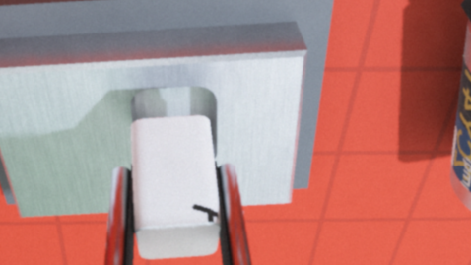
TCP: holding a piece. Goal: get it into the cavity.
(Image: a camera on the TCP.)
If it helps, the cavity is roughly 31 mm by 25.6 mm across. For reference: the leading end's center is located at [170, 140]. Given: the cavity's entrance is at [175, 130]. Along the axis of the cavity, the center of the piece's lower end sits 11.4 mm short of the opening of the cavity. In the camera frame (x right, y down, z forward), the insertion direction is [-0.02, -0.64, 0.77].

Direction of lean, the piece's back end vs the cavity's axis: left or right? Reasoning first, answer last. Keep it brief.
Leading end at [170, 140]
30 mm back along its center line: [178, 241]
If it were straight, that would be at [173, 216]
The difference has a component of 4.2 px right
At about 3.97 px/mm, that's 4.2 / 3.97 = 1.1 mm
Its back end leans asin(1.1 / 30) = 2° that way, so its leading end points left
So: right
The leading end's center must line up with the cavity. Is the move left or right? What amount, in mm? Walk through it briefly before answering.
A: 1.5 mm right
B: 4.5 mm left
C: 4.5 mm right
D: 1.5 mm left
Leading end at [170, 140], cavity at [175, 130]
Gap along the axis ≈ 11.4 mm
Pushed straight in, it lands at [169, 116]
Its miss has a component of 5.0 px left
Scale that way ≈ 3.3 px/mm
Offset = 5.0 / 3.3 = 1.5 mm
So: A
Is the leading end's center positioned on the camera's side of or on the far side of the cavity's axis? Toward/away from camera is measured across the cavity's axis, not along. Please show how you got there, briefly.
Leading end at [170, 140], cavity at [175, 130]
Gap along the axis ≈ 11.4 mm
Pushed straight in, it lands at [169, 116]
Its miss has a component of 13.7 px towards the camera
Scale that way ≈ 2.65 px/mm
Offset = 13.7 / 2.65 = 5.2 mm
So: camera's side
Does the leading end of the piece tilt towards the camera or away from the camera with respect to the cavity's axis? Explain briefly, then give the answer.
Leading end at [170, 140]
30 mm back along its center line: [178, 241]
If it were straight, that would be at [173, 216]
The difference has a component of 32.1 px away from the camera
At about 2.71 px/mm, that's 32.1 / 2.71 = 11.8 mm
Its back end leans asin(11.8 / 30) = 23° that way, so its leading end points towards the camera
So: towards
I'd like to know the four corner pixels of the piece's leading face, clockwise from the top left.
[129, 118], [210, 113], [205, 158], [136, 163]
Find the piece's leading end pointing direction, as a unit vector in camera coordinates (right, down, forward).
[-0.07, -0.89, 0.46]
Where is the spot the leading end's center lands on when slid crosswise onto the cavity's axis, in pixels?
[176, 153]
